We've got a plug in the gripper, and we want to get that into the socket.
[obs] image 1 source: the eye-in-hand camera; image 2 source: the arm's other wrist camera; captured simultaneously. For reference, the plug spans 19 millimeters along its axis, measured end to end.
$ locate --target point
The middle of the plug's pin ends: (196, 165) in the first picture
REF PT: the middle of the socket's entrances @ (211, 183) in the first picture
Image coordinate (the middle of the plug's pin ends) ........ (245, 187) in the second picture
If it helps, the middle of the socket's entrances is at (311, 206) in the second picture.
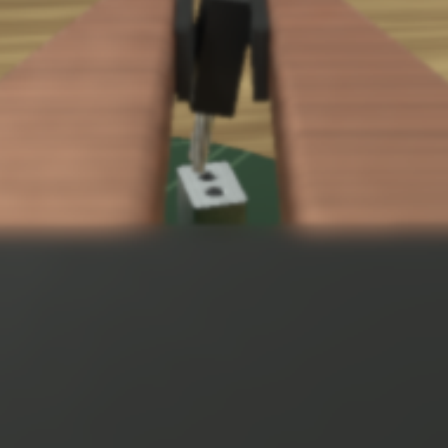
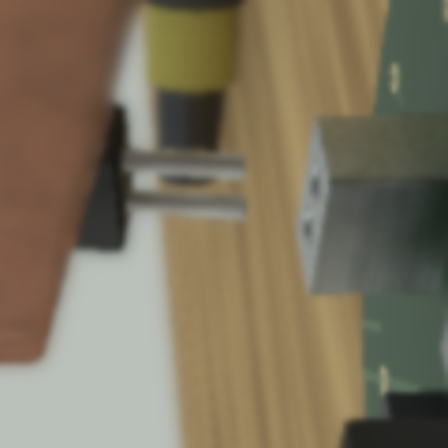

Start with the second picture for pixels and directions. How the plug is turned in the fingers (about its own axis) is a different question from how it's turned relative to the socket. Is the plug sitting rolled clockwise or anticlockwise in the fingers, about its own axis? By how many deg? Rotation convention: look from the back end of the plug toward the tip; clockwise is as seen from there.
anticlockwise, 7°
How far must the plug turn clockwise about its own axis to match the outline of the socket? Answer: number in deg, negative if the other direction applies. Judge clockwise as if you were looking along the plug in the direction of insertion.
-7
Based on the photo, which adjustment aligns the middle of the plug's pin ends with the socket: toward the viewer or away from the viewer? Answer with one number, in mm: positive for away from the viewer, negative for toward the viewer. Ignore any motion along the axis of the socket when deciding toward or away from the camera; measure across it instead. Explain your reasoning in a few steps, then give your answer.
The second picture: tip at (245, 187), socket at (311, 206)
The first picture: tip at (196, 165), socket at (211, 183)
Let g be the gap along the axis, d the offset away from the second picture's camera, and s the offset downward in the second picture
s ≈ -1.1 mm
In the second picture it looks 3.6 mm out along the axis: 0.98 g + 0.18 d = 3.6
In the first picture it looks -1.6 mm across the axis (right is positive): 0.55 d - 0.83 s = -1.6
Solving: g = 4.5 mm, d = -4.6 mm
Answer: 4.6
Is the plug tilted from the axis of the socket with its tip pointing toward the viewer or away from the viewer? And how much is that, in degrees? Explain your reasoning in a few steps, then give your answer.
If it were straight, the plug would be seen about 81° from end-on
It's seen about 94° from end-on
Its back end leans 94 - 81 = 13° away from the viewer, so its tip points toward the viewer
Answer: toward, 13°
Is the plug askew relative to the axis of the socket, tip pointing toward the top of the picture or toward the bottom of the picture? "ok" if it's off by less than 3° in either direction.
down
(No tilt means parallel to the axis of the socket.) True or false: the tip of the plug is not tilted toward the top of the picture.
True
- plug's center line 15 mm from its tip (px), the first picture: (222, 25)
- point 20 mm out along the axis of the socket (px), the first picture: (210, 10)
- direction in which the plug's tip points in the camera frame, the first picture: [-0.18, 0.97, 0.18]
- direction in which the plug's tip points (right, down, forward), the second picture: [0.97, 0.08, -0.21]
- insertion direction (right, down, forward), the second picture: [1.00, -0.02, 0.00]
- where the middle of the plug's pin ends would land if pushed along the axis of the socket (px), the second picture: (327, 186)
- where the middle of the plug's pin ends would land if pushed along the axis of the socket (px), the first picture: (196, 203)
